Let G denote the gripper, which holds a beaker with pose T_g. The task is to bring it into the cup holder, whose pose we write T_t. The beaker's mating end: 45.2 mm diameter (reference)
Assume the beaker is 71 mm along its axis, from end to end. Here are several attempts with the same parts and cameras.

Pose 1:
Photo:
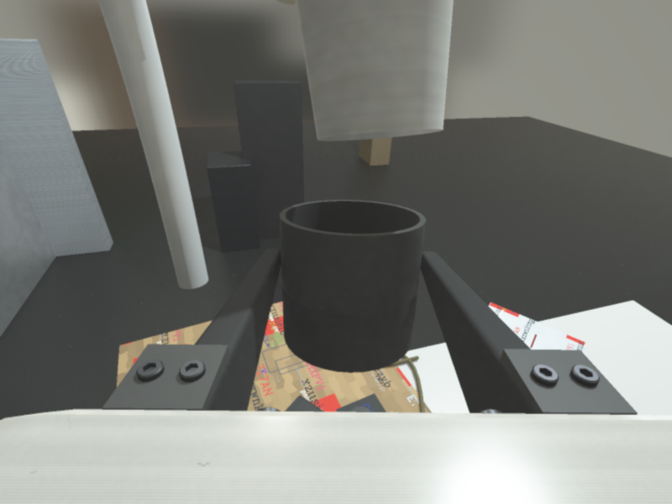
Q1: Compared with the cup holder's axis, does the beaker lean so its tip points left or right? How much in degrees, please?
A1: 5.8 deg right

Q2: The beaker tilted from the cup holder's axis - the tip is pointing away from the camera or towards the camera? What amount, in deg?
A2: 4.3 deg towards

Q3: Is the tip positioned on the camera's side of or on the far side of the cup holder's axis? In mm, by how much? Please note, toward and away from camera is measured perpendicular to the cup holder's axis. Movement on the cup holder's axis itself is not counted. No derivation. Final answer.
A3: 3.8 mm to the camera's side

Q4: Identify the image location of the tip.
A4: [378, 135]

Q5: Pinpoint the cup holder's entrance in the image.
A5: [352, 214]

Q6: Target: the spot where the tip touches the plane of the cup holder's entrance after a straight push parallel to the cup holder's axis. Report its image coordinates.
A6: [373, 217]

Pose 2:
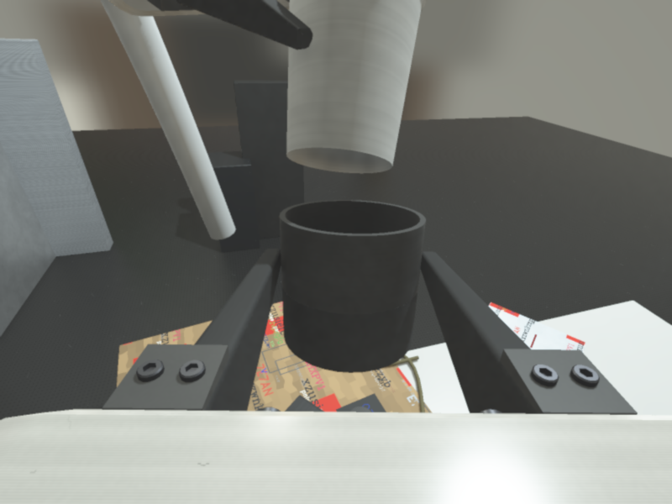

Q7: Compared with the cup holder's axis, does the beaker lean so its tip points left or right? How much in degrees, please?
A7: 4.1 deg left

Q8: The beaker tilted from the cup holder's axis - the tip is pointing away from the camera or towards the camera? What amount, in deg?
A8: 17.6 deg towards

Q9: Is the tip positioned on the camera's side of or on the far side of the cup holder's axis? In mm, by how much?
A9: 14.2 mm to the far side

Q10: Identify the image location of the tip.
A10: [339, 162]

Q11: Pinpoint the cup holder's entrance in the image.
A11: [352, 214]

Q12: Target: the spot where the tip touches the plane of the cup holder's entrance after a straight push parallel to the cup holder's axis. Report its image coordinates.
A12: [338, 206]

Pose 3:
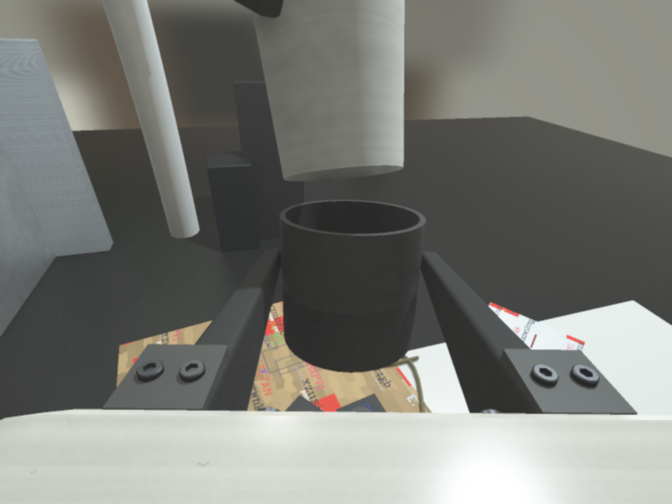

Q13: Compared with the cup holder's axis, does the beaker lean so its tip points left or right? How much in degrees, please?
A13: 7.1 deg right

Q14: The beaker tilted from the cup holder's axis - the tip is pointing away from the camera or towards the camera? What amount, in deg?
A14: 12.4 deg towards

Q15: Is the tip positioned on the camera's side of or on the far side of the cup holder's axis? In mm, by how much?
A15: 4.5 mm to the camera's side

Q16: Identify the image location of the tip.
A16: [343, 174]

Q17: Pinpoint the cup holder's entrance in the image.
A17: [352, 214]

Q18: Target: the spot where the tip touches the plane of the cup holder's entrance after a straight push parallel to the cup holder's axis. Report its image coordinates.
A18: [342, 216]

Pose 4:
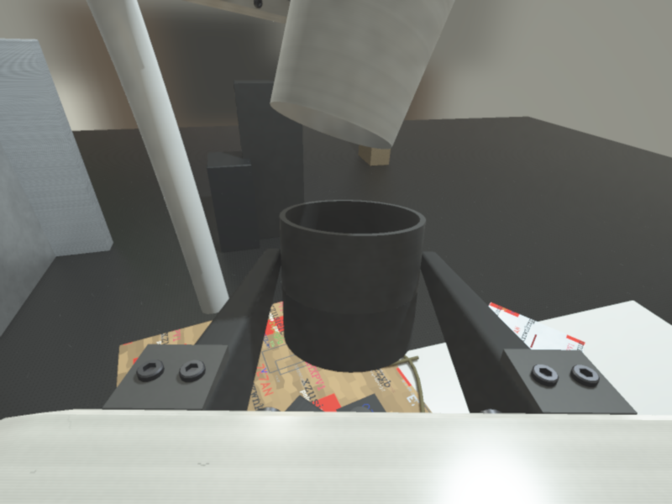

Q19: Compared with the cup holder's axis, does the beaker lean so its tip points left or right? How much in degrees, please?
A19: 16.9 deg left

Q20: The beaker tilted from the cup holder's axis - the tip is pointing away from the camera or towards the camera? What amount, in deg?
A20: 9.4 deg towards

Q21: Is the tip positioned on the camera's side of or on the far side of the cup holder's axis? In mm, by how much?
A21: 6.9 mm to the camera's side

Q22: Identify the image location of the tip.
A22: [331, 127]

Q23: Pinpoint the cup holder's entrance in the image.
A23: [352, 214]

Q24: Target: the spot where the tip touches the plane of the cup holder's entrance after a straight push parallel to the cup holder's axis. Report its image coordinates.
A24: [330, 218]

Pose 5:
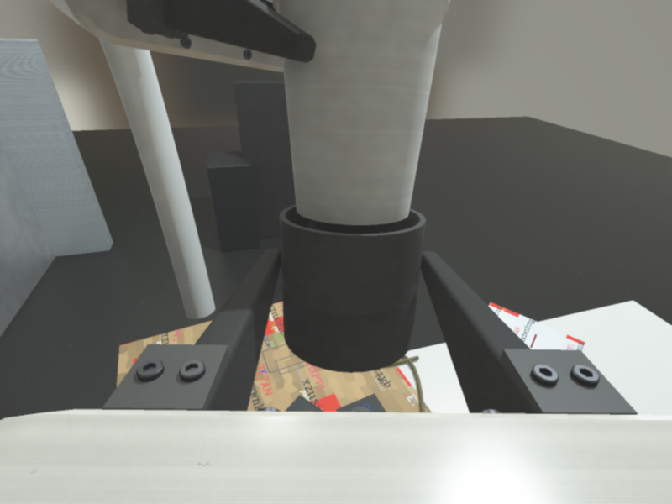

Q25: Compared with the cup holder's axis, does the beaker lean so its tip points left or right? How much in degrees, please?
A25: 0.0 deg

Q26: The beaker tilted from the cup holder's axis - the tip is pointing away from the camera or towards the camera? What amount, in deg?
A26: 0.0 deg

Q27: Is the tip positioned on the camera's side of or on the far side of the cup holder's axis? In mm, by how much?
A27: 0.0 mm

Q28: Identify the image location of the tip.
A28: [352, 210]

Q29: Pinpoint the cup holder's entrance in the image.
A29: [352, 214]

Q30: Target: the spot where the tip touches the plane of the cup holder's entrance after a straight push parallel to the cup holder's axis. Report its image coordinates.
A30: [352, 214]

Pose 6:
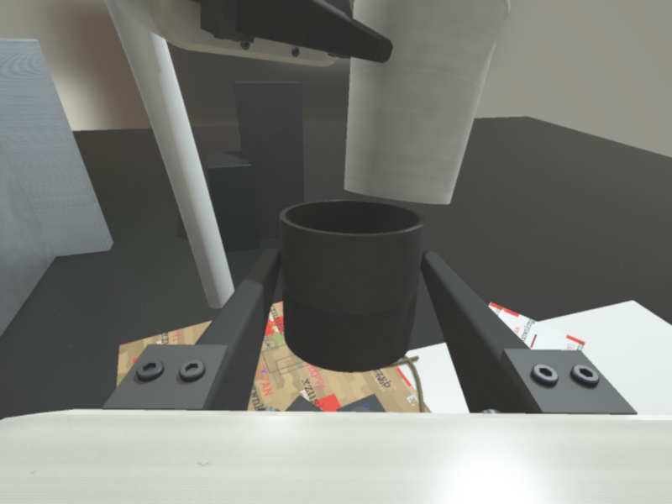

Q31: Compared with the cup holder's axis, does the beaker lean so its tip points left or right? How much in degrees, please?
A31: 5.1 deg left

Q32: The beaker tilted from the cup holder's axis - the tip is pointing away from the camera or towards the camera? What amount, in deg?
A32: 5.7 deg towards

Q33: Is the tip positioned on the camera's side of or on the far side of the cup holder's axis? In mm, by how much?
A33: 12.3 mm to the far side

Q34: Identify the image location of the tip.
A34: [396, 195]

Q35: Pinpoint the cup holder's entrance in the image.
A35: [352, 214]

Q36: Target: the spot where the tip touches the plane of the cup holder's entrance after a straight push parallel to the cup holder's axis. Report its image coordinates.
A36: [394, 209]

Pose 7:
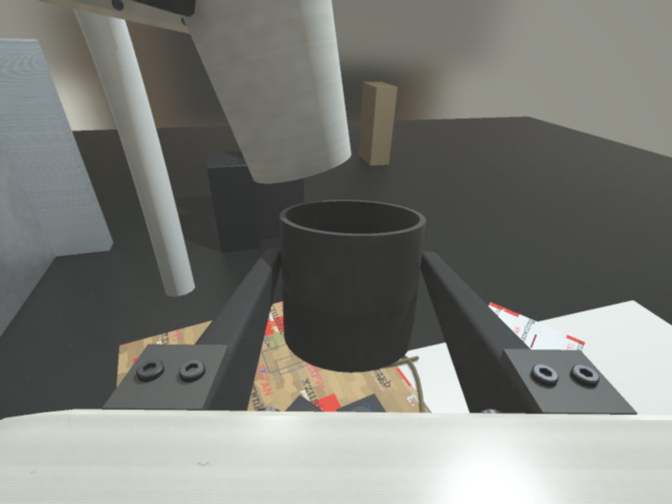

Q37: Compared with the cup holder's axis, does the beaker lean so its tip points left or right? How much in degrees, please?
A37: 14.3 deg right

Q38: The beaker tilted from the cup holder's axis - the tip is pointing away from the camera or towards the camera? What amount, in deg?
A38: 8.1 deg away

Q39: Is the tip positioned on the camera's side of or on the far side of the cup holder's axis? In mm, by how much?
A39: 22.6 mm to the far side

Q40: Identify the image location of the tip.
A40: [302, 164]

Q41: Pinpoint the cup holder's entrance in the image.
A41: [352, 214]

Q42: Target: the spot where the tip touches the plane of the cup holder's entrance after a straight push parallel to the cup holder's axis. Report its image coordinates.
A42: [302, 202]

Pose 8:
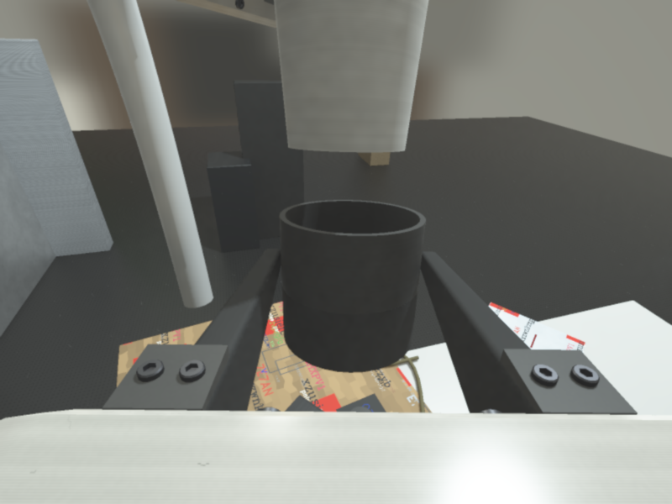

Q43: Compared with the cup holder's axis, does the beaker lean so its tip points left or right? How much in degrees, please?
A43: 0.1 deg right

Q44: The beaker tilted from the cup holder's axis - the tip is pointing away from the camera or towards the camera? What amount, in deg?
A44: 0.1 deg towards

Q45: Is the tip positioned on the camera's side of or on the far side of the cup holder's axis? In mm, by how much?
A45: 2.8 mm to the far side

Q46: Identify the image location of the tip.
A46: [346, 148]

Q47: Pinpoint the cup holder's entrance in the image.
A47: [352, 214]

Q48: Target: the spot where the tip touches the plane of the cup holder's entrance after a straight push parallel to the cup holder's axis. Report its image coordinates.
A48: [344, 212]
